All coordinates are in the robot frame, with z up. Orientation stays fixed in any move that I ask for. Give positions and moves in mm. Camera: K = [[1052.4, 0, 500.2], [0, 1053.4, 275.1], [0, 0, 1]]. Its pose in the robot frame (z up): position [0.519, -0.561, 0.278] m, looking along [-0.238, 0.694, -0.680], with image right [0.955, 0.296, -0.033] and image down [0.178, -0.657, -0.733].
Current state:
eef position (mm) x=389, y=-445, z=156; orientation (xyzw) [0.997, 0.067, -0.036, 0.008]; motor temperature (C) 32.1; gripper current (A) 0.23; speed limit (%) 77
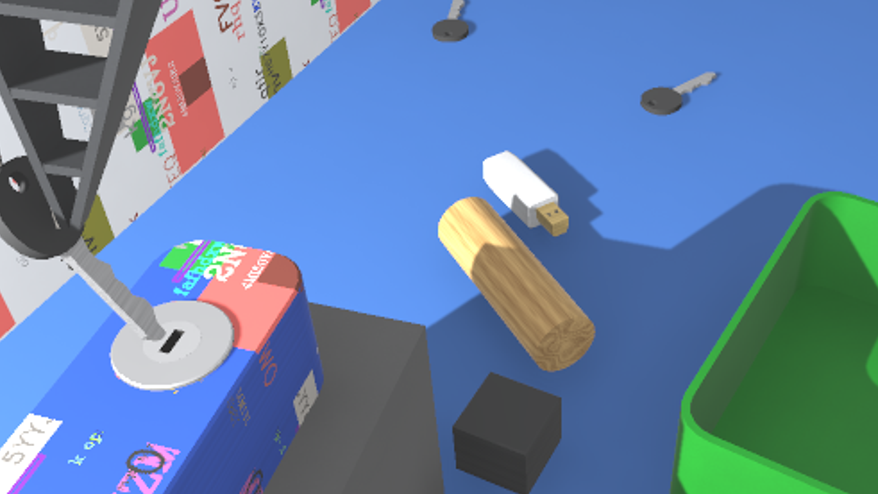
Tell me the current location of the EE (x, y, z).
x=389, y=-445, z=156
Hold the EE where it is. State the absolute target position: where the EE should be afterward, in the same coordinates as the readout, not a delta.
x=389, y=-445, z=156
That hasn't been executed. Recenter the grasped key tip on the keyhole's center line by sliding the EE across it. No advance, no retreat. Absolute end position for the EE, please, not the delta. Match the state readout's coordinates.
x=383, y=-436, z=156
